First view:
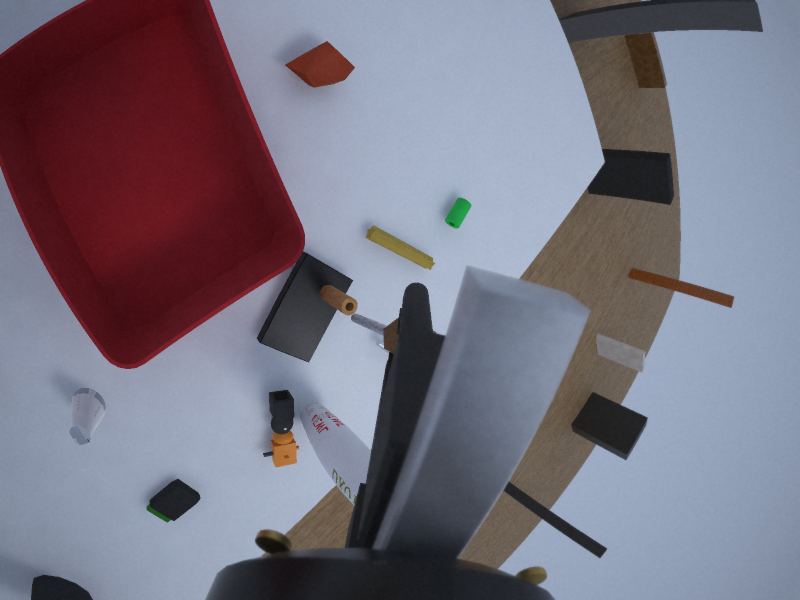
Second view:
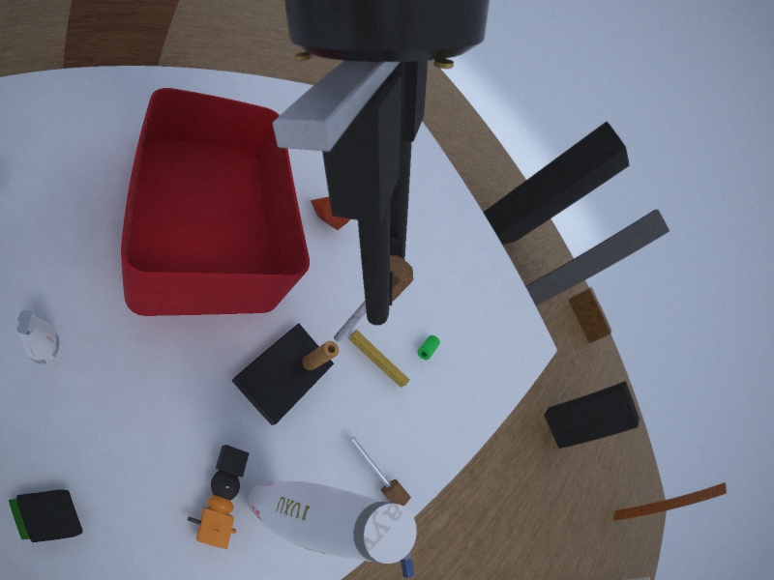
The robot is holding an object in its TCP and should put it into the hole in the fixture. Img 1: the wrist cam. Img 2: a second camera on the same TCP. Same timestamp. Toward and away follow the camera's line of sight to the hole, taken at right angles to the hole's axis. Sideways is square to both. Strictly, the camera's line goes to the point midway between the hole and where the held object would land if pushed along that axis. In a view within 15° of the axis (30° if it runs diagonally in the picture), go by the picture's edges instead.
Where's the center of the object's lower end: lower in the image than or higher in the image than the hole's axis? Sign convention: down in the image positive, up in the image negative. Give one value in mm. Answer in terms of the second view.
-3.6
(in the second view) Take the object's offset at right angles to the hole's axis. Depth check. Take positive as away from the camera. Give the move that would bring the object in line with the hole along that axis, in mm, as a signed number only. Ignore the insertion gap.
+4.3
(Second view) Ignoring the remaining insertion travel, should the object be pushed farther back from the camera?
Yes.
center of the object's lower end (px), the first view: (355, 317)
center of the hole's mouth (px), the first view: (349, 306)
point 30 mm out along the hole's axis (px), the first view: (372, 321)
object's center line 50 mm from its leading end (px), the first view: (394, 334)
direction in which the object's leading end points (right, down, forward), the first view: [-0.49, -0.12, 0.86]
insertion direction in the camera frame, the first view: [-0.56, -0.26, 0.78]
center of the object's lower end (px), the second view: (337, 338)
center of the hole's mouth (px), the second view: (331, 348)
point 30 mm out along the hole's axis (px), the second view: (354, 334)
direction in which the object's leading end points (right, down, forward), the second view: [-0.53, 0.59, 0.61]
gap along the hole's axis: 18.6 mm
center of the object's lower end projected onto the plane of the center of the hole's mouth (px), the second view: (324, 347)
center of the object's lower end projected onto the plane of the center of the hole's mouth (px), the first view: (341, 309)
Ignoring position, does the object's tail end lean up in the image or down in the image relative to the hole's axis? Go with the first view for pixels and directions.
up
